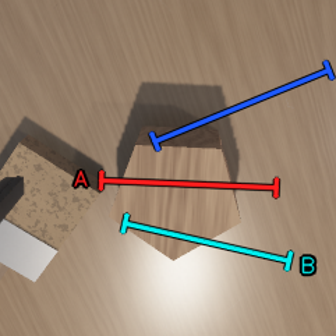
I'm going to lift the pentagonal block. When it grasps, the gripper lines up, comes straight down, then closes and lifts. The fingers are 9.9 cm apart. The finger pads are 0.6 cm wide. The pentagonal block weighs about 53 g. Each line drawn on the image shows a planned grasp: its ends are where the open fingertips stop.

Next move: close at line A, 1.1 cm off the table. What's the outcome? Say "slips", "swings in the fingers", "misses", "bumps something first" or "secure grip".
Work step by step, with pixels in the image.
Open fingertips: (101, 180) and (276, 187)
Way in: clear.
The fingers overlap it by 1.7 cm from their tips.
Width at the pads: 6.3 cm
Once gripped, the pads press on it about 20° from head-on.
Weight: about 53 g
Center of mass: (177, 186), 0.2 cm horizontally from the middle of where it's gripped
The pads can hold that.
Answer: secure grip
